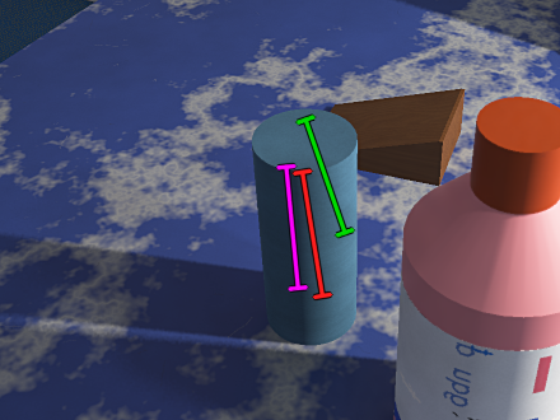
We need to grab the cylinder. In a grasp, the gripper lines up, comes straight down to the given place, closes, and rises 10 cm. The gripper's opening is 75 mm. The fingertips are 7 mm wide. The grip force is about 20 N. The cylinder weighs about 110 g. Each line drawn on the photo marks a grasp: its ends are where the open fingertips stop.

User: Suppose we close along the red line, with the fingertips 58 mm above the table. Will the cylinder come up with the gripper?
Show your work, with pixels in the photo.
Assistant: Open fingertips: (302, 172) and (322, 295)
Way in: clear.
The fingers overlap it by 38 mm from their tips.
Width at the pads: 41 mm
Once gripped, the pads press on it head-on.
Weight: about 110 g
Center of mass: (308, 232), 1 mm horizontally from the middle of where it's gripped
The pads can hold that.
Answer: Yes.
